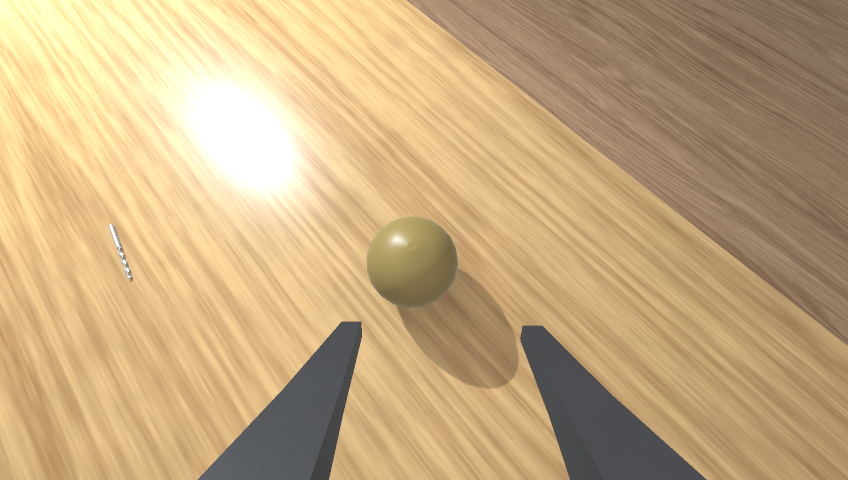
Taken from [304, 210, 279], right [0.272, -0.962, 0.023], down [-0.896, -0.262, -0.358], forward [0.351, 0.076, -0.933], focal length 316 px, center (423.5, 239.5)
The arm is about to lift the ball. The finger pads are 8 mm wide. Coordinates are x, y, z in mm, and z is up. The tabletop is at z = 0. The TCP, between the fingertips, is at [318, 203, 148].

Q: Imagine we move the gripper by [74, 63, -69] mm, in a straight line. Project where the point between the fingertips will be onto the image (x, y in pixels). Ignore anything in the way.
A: [374, 208]

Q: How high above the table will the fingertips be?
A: 78 mm

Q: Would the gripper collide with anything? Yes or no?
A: No
